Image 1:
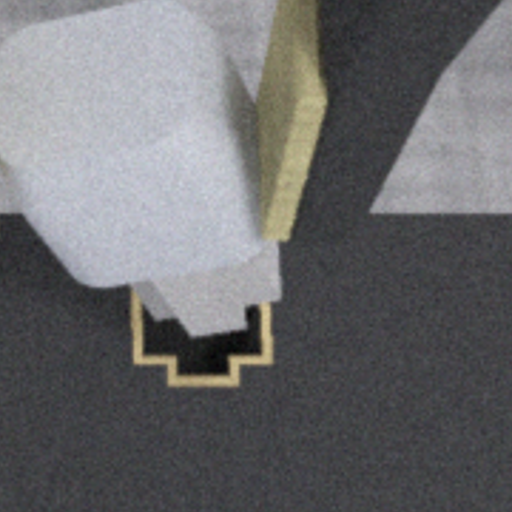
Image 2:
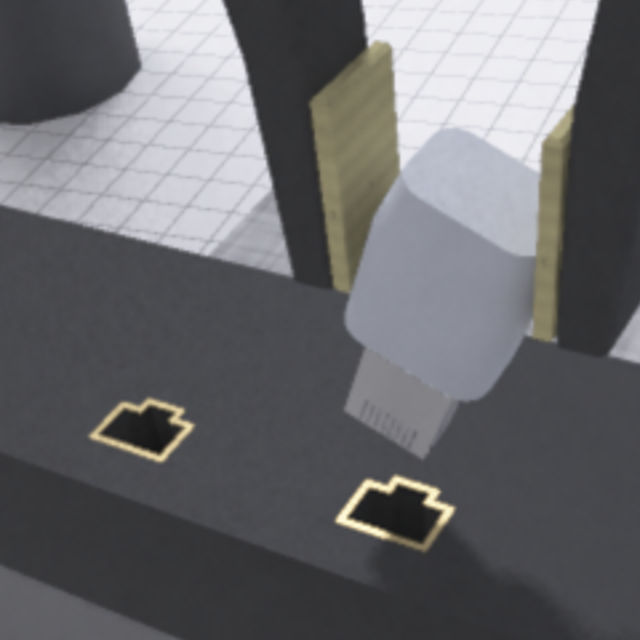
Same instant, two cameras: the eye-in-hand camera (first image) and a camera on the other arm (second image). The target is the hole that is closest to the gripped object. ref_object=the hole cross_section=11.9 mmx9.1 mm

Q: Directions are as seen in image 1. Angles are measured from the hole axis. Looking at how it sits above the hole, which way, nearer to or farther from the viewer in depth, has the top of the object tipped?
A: Toward the viewer

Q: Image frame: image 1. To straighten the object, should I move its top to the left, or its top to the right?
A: Top to the right

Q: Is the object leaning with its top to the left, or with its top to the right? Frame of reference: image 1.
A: Top to the left

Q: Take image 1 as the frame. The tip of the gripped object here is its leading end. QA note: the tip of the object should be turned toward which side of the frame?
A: Left

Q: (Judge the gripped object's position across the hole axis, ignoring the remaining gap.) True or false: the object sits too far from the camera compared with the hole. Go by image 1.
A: False

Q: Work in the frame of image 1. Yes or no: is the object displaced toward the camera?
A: Yes

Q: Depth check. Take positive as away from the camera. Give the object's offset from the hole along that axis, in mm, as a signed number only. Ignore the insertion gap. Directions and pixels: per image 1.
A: -2.2
